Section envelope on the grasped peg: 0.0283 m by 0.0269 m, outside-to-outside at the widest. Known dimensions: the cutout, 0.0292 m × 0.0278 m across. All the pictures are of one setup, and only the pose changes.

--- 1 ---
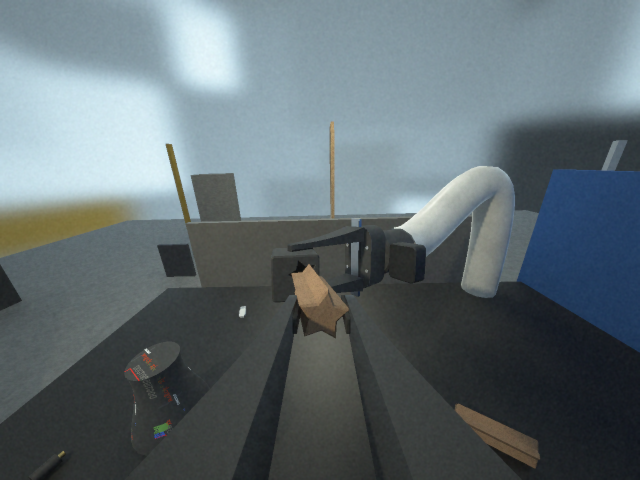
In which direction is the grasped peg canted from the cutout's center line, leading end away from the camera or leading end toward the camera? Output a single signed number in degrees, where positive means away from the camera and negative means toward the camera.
4
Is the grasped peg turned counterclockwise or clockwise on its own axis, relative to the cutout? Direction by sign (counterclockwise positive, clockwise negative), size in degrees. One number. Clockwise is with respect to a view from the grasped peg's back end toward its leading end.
-28
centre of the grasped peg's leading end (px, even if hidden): (306, 279)

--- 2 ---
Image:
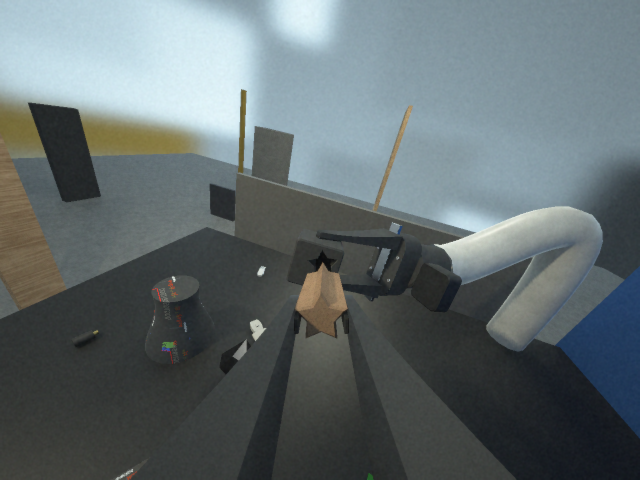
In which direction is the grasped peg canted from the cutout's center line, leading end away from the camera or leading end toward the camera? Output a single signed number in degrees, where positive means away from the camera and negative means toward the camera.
10
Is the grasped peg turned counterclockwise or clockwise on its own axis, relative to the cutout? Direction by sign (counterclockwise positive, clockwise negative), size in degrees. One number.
-1
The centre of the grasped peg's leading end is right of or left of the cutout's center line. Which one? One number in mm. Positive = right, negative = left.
1.0
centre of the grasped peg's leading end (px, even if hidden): (323, 278)

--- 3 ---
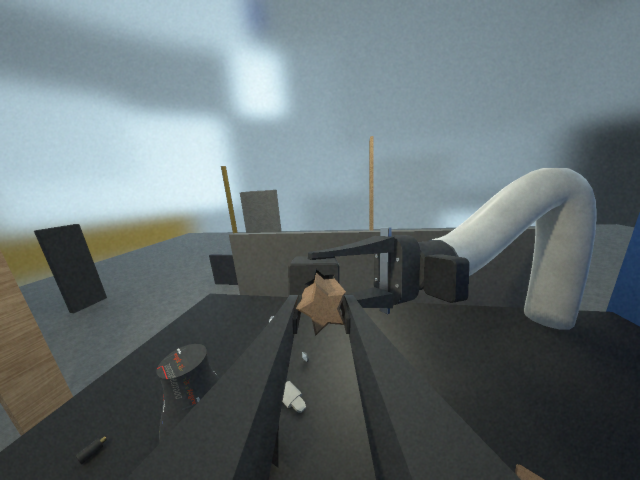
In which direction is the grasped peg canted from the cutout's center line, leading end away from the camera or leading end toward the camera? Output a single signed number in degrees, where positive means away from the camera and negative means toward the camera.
9
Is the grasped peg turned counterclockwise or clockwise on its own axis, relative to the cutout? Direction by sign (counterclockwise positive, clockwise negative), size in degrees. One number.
0
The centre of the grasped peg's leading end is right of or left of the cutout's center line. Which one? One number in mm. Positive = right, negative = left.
0.0
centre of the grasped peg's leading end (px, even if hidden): (321, 288)

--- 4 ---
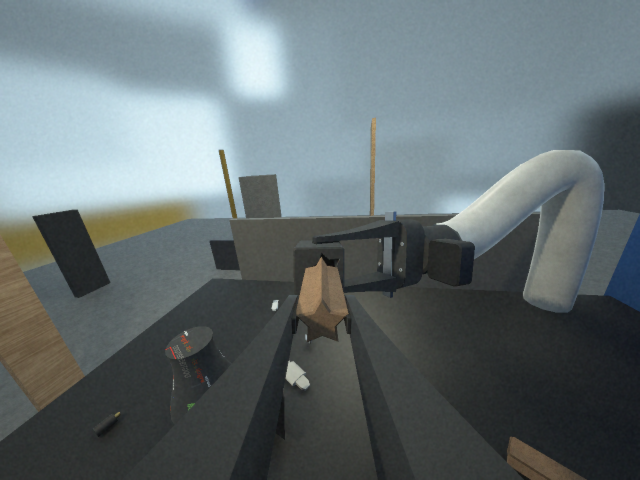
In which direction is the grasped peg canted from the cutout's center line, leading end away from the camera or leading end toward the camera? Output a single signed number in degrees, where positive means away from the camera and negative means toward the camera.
-3
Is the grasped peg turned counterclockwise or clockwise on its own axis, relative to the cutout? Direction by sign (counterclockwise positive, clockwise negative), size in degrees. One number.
-17
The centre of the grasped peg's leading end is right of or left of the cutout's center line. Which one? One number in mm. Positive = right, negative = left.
-4.8
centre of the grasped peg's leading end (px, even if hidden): (321, 272)

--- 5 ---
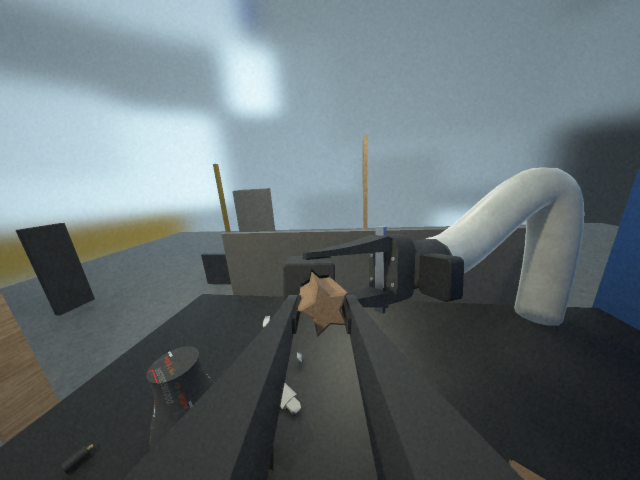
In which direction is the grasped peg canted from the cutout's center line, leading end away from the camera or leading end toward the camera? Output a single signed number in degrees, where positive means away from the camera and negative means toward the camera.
8
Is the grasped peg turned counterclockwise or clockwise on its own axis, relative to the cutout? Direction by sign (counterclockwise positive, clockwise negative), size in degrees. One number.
0
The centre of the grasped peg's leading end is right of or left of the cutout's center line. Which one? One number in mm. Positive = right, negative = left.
0.0
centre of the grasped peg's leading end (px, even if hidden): (316, 287)
